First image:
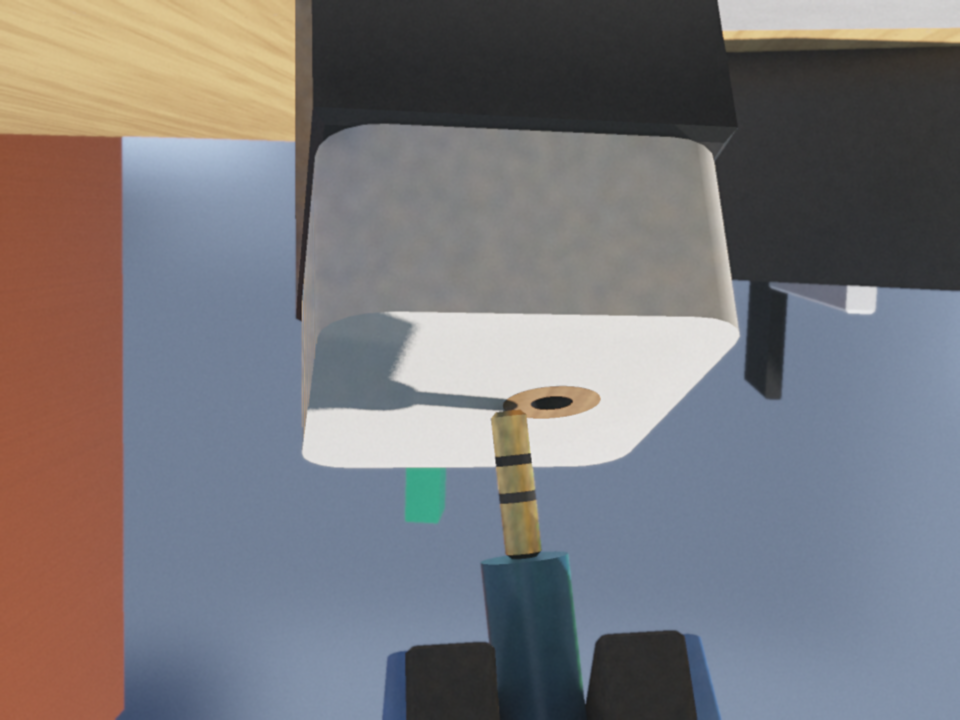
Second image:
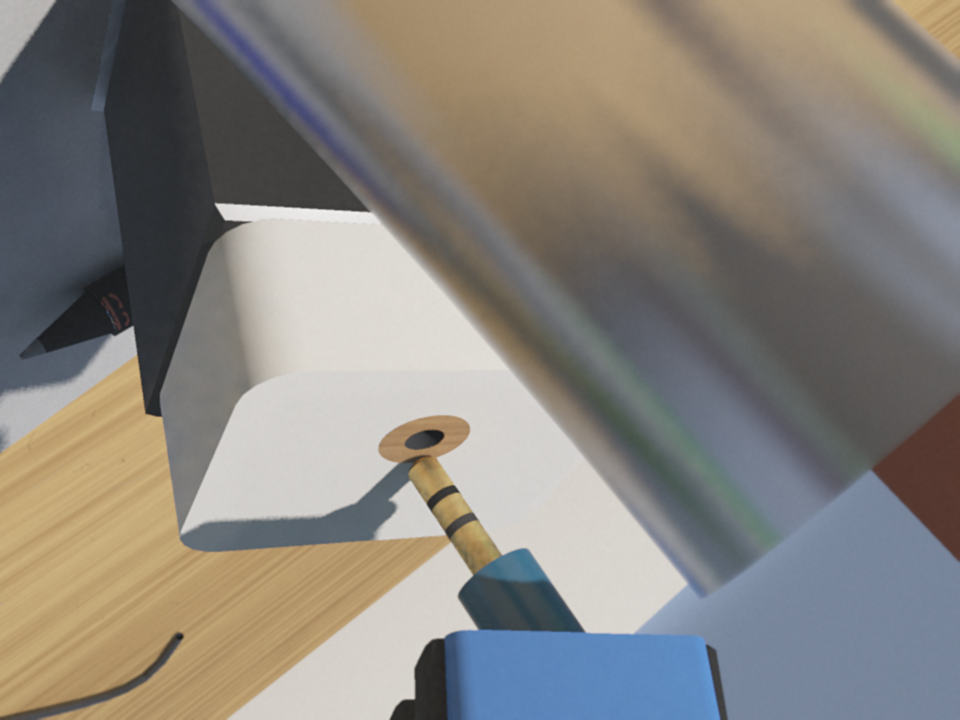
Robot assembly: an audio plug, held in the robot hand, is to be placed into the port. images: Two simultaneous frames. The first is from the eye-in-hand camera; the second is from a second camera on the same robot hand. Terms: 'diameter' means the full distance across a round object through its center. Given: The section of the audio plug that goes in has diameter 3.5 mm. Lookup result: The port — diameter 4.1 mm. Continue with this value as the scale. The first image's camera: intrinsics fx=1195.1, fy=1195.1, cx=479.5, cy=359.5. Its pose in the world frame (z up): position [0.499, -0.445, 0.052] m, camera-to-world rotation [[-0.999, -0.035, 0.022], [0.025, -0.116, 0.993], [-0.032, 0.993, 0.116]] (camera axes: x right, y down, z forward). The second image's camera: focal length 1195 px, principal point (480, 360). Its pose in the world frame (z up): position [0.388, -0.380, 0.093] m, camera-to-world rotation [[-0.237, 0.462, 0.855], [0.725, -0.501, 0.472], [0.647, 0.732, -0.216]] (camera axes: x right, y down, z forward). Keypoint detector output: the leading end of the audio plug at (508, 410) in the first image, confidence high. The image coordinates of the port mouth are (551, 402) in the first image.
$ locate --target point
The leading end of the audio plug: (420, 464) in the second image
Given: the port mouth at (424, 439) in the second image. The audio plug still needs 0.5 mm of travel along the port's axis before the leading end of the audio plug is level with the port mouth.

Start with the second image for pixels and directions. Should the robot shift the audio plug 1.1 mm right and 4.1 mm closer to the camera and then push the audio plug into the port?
No. Tilt the audio plug's rear end 18° left and 2° closer to the camera, pivoting on its leading end. Then make that move, and push it straight in.
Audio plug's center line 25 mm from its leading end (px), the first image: (537, 674)
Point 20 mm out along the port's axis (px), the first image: (569, 613)
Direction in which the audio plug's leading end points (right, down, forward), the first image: [-0.11, -0.99, 0.07]
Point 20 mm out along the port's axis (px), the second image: (475, 628)
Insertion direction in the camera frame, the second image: [-0.25, -0.83, 0.49]
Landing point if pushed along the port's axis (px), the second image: (418, 459)
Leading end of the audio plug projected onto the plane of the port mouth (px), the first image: (507, 405)
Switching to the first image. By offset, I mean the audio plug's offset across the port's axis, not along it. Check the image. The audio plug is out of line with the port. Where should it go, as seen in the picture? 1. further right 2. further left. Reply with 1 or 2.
1
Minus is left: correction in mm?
4.2 mm
